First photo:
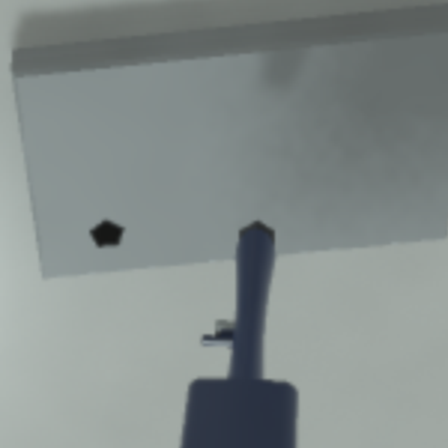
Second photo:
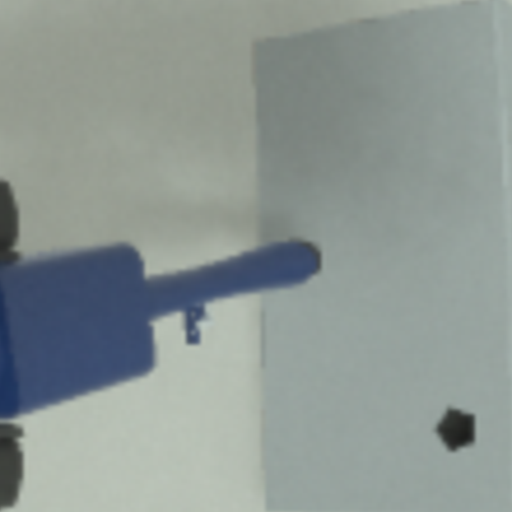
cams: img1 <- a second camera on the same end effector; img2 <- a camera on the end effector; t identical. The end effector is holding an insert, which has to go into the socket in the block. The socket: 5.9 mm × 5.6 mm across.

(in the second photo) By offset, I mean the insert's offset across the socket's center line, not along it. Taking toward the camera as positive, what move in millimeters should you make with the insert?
12.0 mm

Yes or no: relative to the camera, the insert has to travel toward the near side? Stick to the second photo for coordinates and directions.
Yes

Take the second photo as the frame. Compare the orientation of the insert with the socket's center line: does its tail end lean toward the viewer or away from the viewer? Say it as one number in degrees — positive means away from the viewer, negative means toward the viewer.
1

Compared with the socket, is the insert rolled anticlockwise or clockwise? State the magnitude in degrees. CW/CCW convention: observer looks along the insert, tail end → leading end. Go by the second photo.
Can't tell exactly from this view: somewhere between 22° clockwise and 7° anticlockwise. I'd look again from closer, or from another side.

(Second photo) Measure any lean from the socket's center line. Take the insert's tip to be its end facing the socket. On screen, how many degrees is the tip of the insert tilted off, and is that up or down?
12°, up
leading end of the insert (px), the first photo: (257, 234)
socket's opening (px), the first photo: (107, 234)
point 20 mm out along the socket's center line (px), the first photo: (114, 312)
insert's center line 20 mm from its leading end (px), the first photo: (250, 322)
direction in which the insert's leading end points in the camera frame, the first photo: [0.16, -0.66, 0.73]
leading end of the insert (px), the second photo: (306, 258)
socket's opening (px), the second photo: (456, 429)
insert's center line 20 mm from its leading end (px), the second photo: (209, 283)
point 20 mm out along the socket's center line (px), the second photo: (385, 437)
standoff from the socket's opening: 18.6 mm
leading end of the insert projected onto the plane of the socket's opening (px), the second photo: (377, 268)
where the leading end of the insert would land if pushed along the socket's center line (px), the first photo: (238, 164)

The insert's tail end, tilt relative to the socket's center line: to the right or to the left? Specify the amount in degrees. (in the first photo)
11° left

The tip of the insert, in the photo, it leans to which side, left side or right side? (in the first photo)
right

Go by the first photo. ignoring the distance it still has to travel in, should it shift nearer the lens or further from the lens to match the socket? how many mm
further from the lens, 8.5 mm

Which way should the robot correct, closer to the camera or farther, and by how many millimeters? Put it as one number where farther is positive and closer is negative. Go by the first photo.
+8.5 mm
